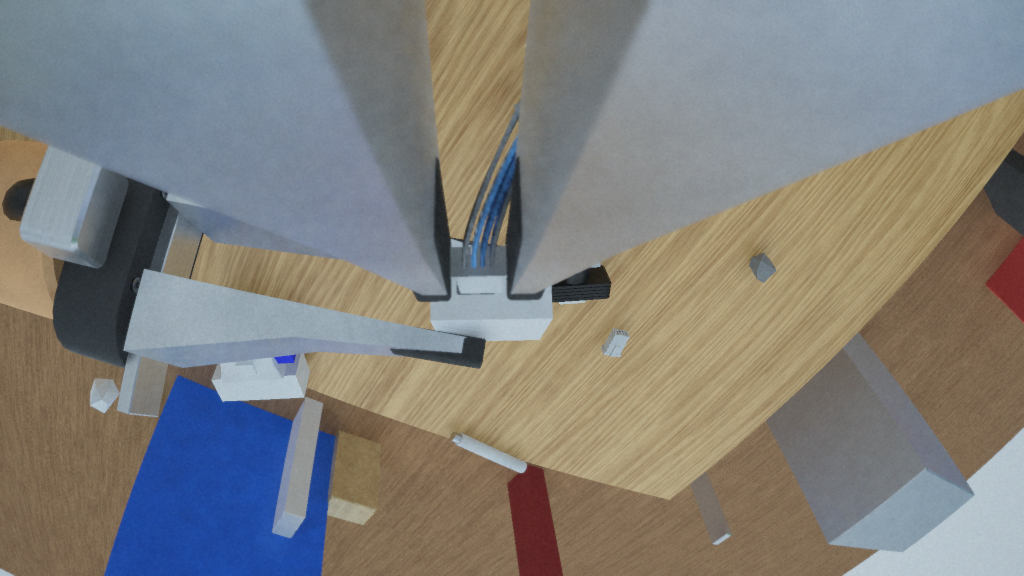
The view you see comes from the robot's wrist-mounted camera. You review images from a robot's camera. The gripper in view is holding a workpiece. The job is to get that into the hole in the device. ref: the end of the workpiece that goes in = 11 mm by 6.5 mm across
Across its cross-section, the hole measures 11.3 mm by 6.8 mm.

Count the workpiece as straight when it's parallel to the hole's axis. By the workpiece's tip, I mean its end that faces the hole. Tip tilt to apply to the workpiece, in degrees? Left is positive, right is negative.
+2.6°

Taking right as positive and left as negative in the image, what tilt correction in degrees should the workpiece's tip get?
-2.6°

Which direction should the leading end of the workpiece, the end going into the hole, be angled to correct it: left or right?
left

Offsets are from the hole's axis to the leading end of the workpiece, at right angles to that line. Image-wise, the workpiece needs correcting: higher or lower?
Higher

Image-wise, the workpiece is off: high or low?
Low

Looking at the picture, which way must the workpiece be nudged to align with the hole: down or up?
Up

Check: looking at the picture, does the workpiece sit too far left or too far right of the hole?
Too far right

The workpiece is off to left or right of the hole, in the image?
Right
